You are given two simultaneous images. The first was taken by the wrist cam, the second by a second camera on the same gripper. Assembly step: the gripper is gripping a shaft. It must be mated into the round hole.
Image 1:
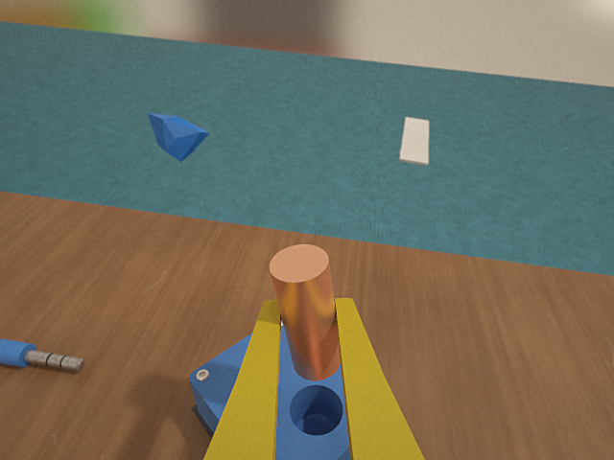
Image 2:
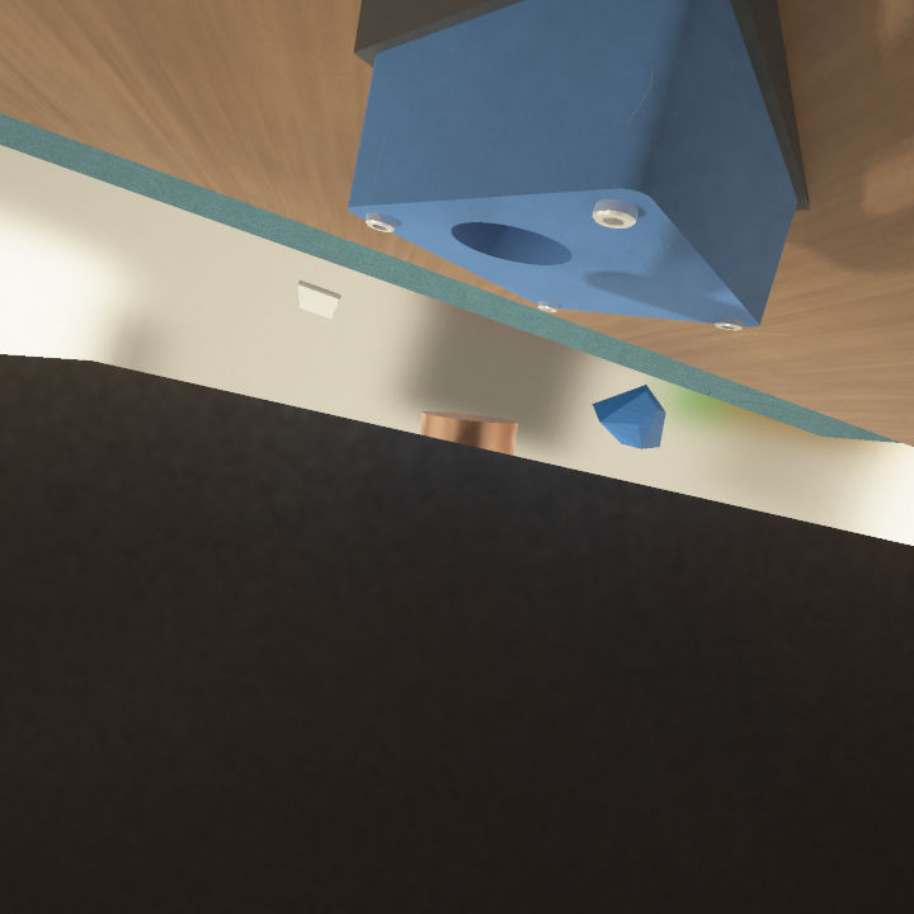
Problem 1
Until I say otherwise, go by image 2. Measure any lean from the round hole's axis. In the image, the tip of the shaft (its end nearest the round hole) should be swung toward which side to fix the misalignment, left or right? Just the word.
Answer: right
